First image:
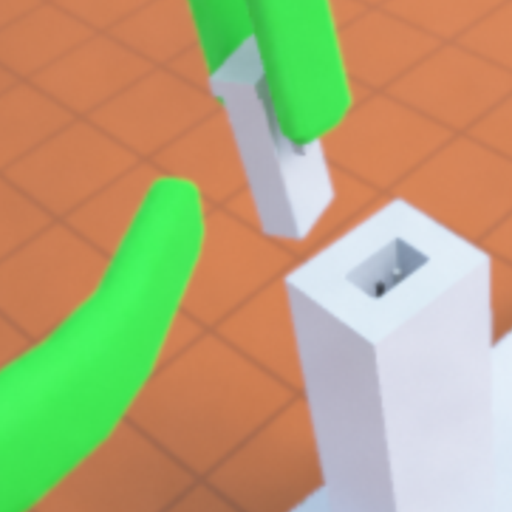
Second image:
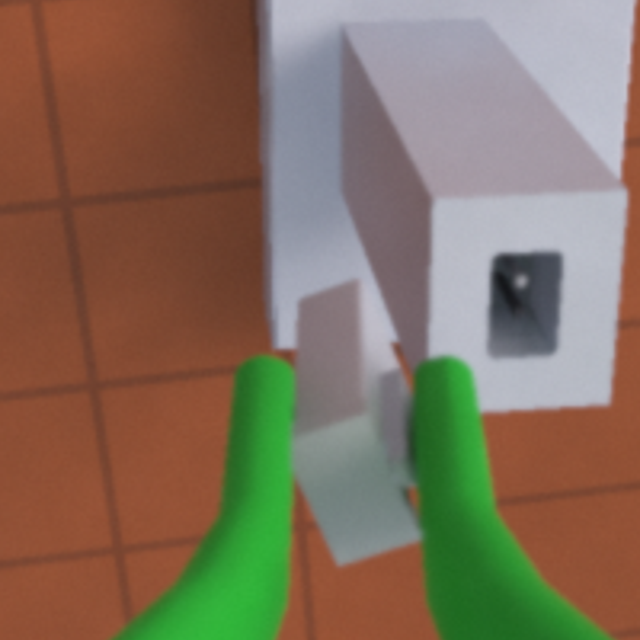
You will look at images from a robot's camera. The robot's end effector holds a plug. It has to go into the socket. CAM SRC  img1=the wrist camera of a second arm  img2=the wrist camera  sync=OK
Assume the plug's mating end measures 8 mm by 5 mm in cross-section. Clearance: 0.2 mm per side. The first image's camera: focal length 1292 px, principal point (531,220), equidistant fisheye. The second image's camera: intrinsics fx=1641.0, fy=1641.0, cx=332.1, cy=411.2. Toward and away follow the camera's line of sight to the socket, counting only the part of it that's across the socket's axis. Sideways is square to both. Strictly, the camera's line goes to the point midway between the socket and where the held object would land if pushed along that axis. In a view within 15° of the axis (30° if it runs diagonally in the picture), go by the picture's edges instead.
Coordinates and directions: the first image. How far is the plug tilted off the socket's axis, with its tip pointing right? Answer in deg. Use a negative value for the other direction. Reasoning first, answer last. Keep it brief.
Tip at (299,215)
20 mm back along its center line: (257,65)
If it were straight, that would be at (277,70)
The difference has a component of 20.1 px left
At about 9.77 px/mm, that's 20.1 / 9.77 = 2.1 mm
Its tail end leans asin(2.1 / 20) = 6° that way, so its tip points right
=> 6

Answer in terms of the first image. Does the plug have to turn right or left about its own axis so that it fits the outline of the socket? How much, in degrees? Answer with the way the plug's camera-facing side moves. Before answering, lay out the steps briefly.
Across its tip, its midline runs from (280,212) to (318,218)
Matched to the socket, that would run from (285,207) to (313,223)
So it's rolled about 21° right
=> 21° left

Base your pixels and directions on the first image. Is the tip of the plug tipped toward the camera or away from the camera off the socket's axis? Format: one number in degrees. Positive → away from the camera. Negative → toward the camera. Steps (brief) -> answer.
Tip at (299,215)
20 mm back along its center line: (257,65)
If it were straight, that would be at (277,70)
The difference has a component of 9.2 px away from the camera
At about 5.71 px/mm, that's 9.2 / 5.71 = 1.6 mm
Its tail end leans asin(1.6 / 20) = 5° that way, so its tip points toward the camera
=> -5

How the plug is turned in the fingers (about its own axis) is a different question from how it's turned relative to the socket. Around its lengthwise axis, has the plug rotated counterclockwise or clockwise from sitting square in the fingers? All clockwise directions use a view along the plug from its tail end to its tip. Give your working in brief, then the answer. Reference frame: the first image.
Across its tip, its midline runs from (280,212) to (318,218)
Square in the fingers, that would run from (285,207) to (313,223)
So it's rolled about 21° counterclockwise
=> Counterclockwise

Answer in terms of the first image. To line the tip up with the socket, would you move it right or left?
Right

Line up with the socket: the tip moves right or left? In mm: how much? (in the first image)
8.7 mm right

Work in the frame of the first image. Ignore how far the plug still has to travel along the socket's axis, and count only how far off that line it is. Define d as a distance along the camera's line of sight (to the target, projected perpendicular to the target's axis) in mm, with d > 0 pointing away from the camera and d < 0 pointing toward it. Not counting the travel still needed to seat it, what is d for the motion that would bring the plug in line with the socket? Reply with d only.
-9.5

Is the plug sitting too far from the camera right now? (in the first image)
Yes
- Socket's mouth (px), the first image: (387,267)
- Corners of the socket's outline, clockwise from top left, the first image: (341,276), (397,236), (432,259), (376,301)
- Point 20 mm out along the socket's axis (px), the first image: (372,120)
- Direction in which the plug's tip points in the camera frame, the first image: [0.11, 0.76, 0.64]
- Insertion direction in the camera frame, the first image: [0.00, 0.73, 0.68]
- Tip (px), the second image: (349,333)
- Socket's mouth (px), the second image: (524,305)
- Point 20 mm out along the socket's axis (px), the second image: (599,436)
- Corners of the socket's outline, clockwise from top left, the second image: (491,254), (564,250), (557,355), (486,359)
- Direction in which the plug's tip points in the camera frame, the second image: [0.00, -0.49, 0.87]
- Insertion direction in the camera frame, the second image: [-0.13, -0.46, 0.88]
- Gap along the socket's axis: 0.5 mm
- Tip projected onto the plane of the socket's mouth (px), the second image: (348,331)
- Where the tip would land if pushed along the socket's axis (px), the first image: (300,218)

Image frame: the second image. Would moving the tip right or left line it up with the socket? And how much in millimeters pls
12.3 mm right

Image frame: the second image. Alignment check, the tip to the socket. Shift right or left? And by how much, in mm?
12.3 mm right
